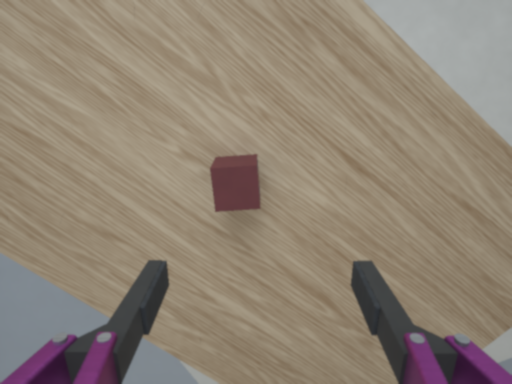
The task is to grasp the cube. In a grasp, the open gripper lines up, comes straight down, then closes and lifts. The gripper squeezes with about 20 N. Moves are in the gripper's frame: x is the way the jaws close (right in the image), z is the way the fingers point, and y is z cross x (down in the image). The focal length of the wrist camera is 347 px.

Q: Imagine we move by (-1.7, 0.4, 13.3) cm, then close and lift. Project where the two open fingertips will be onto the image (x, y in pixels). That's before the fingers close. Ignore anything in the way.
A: (187, 190) and (292, 190)

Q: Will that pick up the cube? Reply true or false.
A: true

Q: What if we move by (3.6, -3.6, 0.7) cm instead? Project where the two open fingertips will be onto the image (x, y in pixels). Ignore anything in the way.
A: (239, 200) and (429, 200)

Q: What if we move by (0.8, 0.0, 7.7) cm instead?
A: (206, 212) and (335, 212)

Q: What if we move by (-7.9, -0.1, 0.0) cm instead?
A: (11, 271) and (192, 271)

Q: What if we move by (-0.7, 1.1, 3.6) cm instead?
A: (172, 255) and (323, 255)
